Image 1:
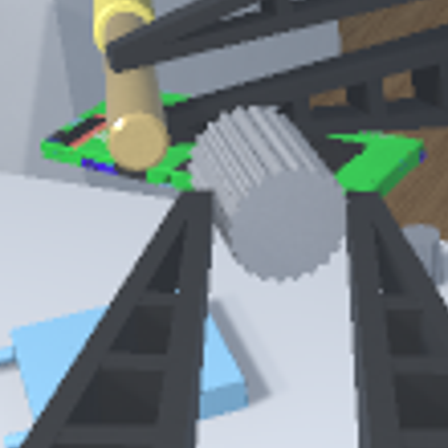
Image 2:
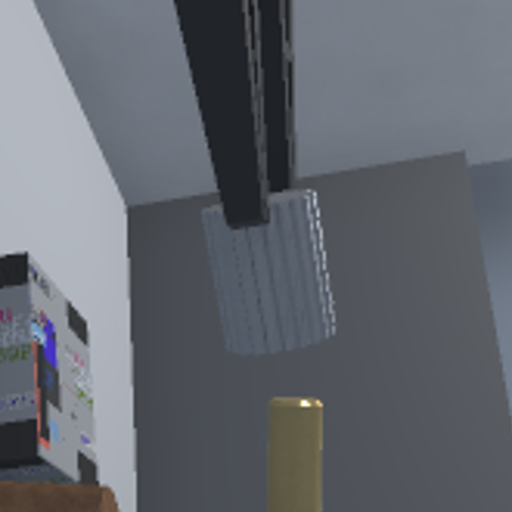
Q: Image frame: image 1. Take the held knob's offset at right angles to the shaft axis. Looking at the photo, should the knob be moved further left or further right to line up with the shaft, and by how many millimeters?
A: Further left, 12.8 mm
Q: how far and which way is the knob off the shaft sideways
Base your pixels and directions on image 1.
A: 12.8 mm right
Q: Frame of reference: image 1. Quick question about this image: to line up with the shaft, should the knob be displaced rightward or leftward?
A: It should be displaced leftward.
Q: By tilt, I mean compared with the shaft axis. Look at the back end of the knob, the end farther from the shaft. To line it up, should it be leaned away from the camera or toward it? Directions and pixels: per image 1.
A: Toward it
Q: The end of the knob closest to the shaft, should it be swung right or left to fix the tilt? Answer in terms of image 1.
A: It should be swung right.
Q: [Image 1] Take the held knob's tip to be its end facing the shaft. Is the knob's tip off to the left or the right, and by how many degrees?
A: The left, 9°
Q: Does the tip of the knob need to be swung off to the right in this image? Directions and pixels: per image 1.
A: Yes.
